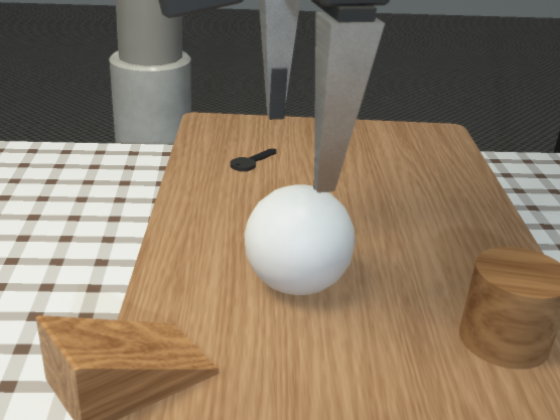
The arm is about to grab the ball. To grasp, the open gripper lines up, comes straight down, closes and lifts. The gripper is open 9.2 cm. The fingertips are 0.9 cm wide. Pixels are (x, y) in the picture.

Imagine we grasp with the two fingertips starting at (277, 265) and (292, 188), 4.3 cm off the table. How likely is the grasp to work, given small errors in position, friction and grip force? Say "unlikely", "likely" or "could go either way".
could go either way
